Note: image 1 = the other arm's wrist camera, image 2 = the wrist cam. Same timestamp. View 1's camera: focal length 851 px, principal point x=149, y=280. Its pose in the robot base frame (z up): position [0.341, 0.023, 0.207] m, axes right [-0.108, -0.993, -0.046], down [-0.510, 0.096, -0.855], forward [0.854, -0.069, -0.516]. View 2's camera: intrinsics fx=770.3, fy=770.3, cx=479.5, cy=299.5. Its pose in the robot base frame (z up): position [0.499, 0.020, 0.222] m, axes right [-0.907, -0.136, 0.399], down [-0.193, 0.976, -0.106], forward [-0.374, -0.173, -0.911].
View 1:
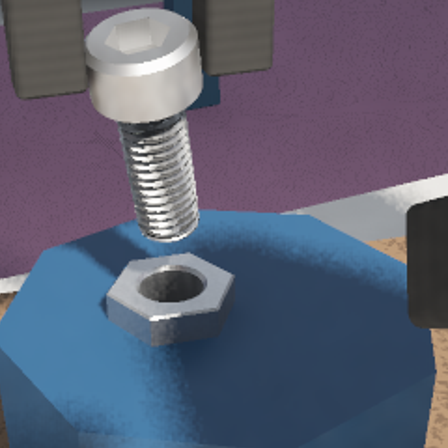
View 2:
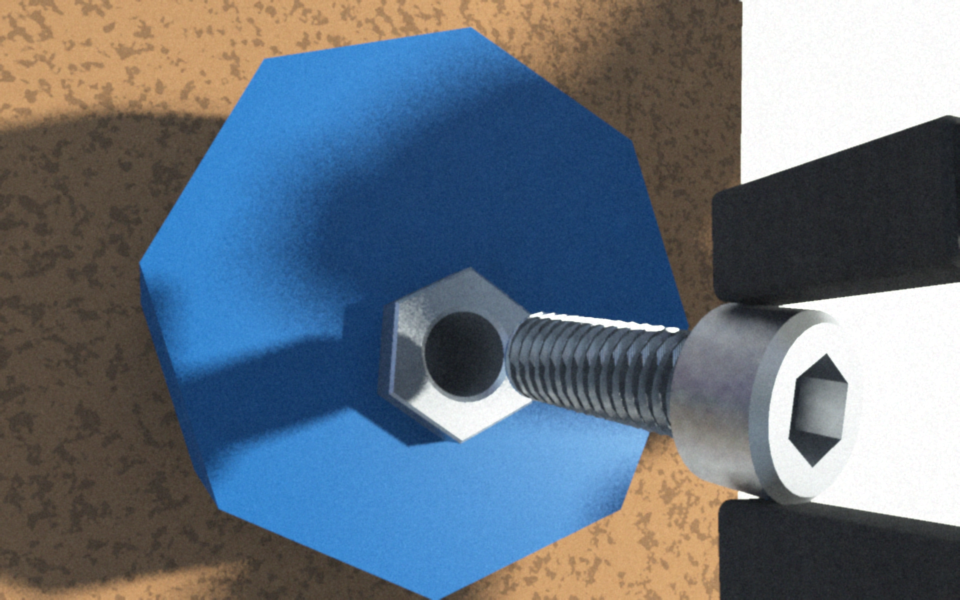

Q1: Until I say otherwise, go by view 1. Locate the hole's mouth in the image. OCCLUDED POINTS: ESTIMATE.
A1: x=171, y=283

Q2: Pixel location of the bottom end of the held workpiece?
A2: x=169, y=222

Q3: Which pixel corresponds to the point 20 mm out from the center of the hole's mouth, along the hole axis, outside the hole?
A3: x=166, y=174

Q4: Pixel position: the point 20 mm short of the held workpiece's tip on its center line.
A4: x=151, y=119

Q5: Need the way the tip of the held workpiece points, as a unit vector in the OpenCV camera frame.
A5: [0.14, 0.68, 0.72]

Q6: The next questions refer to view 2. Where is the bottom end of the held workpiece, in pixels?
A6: x=536, y=355

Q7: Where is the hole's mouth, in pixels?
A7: x=467, y=353

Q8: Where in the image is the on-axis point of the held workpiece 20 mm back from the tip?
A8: x=680, y=383

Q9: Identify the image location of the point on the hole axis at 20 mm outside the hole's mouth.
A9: x=542, y=345

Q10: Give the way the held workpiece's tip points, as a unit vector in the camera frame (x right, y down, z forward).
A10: [-0.60, -0.07, 0.80]

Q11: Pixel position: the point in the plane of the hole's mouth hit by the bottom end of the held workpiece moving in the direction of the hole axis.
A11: x=488, y=359

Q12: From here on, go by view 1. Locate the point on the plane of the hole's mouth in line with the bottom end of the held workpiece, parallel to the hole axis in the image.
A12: x=171, y=292

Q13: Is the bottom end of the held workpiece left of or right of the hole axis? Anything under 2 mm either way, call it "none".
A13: none

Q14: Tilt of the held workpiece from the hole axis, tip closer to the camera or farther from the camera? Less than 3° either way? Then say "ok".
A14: farther

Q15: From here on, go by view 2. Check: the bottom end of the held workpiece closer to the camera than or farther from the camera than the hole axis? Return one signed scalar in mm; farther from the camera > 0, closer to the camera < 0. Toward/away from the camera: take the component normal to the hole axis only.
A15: 2.9

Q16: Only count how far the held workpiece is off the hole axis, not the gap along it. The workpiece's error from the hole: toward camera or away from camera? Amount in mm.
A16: Away from camera, 2.9 mm.
